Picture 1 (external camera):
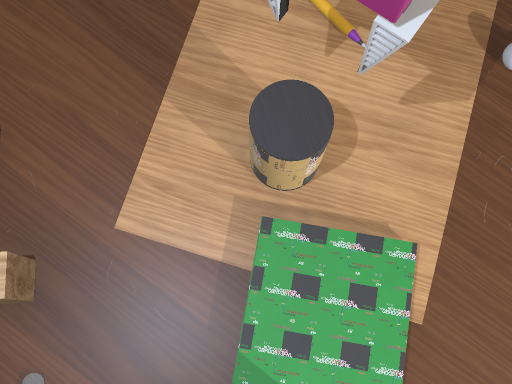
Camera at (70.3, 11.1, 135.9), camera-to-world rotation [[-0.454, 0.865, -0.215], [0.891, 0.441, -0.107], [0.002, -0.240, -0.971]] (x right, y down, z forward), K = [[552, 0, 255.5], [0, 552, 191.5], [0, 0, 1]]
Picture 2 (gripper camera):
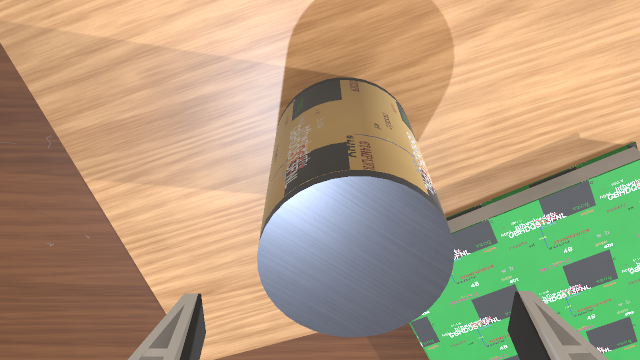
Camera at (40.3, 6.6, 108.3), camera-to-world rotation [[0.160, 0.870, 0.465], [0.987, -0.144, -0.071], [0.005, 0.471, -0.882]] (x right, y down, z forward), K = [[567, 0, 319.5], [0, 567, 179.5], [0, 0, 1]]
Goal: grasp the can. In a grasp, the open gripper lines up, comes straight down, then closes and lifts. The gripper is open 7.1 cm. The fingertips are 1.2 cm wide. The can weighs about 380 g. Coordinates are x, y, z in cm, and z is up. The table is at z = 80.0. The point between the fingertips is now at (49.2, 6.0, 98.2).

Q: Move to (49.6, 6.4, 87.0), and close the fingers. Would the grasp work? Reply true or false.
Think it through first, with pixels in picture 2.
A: Open fingertips: (262, 133) and (436, 132)
Their height above the table: 7.0 cm
Way in: clear.
The fingers overlap it by 4.0 cm from their tips.
They meet a corner or a slope.
That's too steep for friction to hold.
Answer: false

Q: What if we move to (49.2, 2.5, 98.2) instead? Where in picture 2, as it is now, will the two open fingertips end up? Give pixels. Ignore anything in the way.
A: (56, 332) and (357, 330)

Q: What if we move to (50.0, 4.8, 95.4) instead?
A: (186, 273) and (436, 271)

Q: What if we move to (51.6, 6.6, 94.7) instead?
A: (263, 292) and (496, 290)

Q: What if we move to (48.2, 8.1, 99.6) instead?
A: (278, 309) and (635, 307)

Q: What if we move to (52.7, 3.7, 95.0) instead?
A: (179, 337) and (406, 336)
